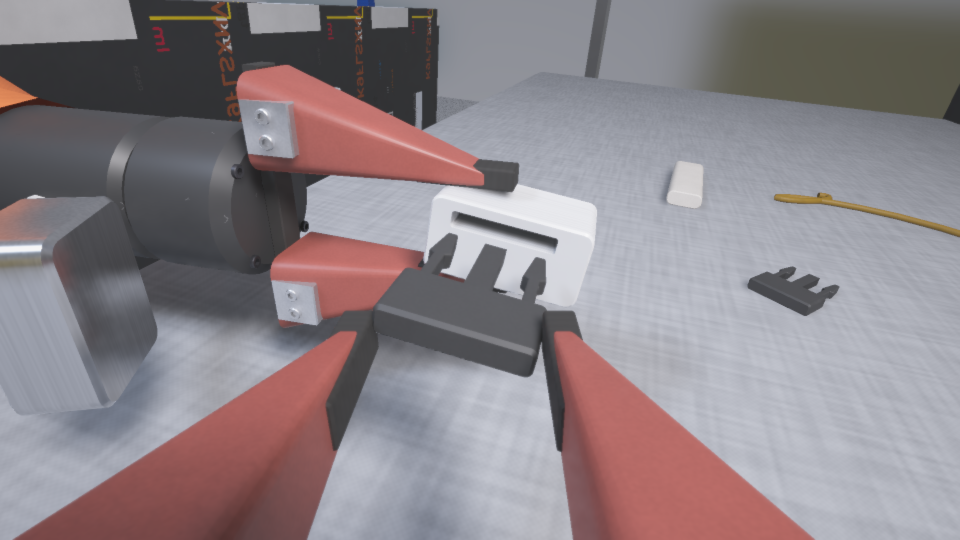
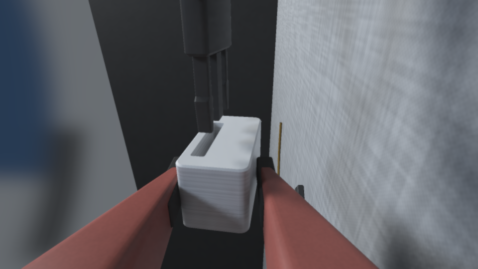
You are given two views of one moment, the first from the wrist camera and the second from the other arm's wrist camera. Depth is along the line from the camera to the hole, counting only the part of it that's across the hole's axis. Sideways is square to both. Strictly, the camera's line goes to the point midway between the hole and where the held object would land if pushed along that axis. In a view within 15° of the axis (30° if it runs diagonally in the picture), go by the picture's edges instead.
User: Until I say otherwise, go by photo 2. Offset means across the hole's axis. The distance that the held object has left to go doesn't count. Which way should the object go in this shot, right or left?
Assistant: It should go left.
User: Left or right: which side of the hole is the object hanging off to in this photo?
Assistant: right
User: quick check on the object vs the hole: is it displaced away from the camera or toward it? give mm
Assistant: toward the camera, 1 mm
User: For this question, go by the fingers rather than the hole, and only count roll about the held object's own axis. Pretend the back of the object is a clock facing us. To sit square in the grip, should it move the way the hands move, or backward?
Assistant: It should move backward, 11.9°.
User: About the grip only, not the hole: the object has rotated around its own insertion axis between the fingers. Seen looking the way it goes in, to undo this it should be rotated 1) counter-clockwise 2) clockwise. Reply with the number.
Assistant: 1
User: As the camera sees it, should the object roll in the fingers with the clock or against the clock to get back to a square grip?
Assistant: against the clock
